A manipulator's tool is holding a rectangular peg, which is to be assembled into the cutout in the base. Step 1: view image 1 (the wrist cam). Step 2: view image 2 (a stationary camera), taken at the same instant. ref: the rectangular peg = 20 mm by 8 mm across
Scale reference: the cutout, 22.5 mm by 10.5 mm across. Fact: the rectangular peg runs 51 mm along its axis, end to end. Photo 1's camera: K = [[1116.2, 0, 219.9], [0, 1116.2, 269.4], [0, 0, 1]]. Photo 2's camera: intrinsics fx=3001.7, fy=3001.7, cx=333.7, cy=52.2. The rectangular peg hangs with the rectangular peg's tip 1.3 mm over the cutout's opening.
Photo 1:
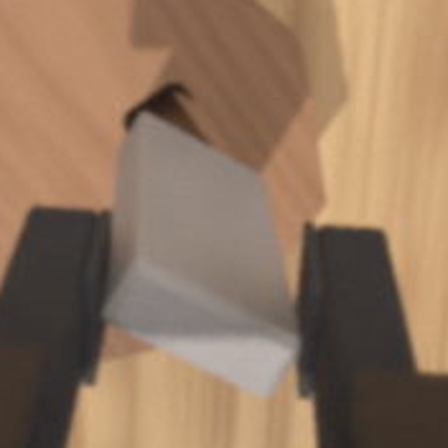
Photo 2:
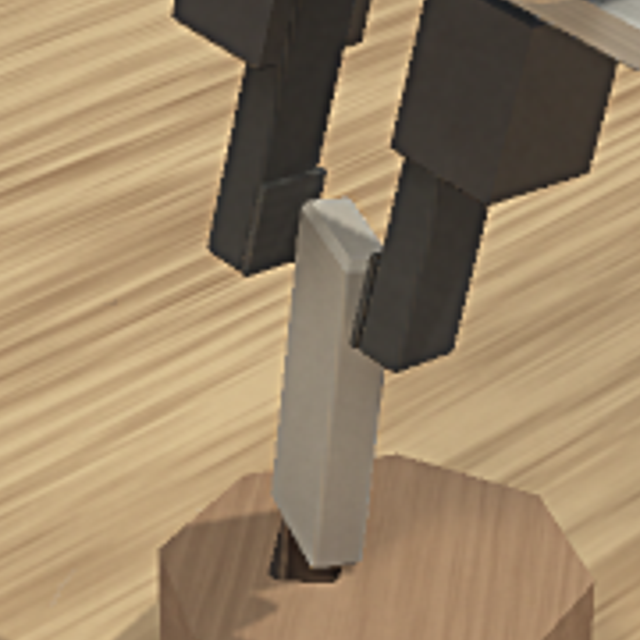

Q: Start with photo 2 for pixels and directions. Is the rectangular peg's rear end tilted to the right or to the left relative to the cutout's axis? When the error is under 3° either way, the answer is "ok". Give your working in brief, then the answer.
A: Tip at (315, 533)
50 mm back along its center line: (348, 235)
If it were straight, that would be at (317, 228)
The difference has a component of 31.3 px to the right
At about 7.1 px/mm, that's 31.3 / 7.1 = 4.4 mm
Its rear end leans asin(4.4 / 50) = 5° that way, so its tip points to the left
Answer: right

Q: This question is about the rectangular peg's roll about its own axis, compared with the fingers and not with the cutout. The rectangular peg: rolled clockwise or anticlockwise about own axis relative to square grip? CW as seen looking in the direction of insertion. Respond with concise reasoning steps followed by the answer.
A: Across its tip, its midline runs from (296, 535) to (333, 531)
Square in the fingers, that would run from (301, 540) to (328, 526)
So it's rolled about 27° clockwise
Answer: clockwise

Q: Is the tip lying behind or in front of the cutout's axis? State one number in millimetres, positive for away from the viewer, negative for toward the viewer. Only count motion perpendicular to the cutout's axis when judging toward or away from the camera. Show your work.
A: Photo 2: tip at (315, 533), cutout at (312, 540)
Photo 1: tip at (190, 164), cutout at (191, 159)
Let g be the gap along the axis, d the offset away from photo 2's camera, and s the offset to the right in photo 2
s ≈ 0.4 mm
In photo 2 it looks 1.1 mm out along the axis: 0.85 g + 0.53 d = 1.1
In photo 1 it looks 0.5 mm out along the axis: 0.32 g + 0.89 d + 0.33 s = 0.5
Solving: g = 1.3 mm, d = -0.1 mm
Answer: -0.1

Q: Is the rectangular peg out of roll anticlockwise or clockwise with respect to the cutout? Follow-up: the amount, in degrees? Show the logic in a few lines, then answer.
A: Across its tip, its midline runs from (296, 535) to (333, 531)
Matched to the cutout, that would run from (295, 530) to (334, 536)
So it's rolled about 26° anticlockwise
Answer: anticlockwise, 26°

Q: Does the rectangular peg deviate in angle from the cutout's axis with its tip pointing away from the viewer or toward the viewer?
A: away

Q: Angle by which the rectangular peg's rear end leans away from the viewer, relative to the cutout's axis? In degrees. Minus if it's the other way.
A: -2
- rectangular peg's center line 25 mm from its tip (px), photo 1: (196, 233)
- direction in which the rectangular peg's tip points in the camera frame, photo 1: [-0.05, -0.42, 0.90]
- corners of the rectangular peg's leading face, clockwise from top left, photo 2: (277, 501), (314, 497), (354, 565), (315, 570)
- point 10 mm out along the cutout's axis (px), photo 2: (312, 482)
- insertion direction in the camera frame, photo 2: [-0.01, 0.92, 0.39]
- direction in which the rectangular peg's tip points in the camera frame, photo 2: [-0.10, 0.90, 0.42]
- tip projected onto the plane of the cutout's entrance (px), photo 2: (315, 541)
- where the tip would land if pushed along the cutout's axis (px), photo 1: (189, 161)
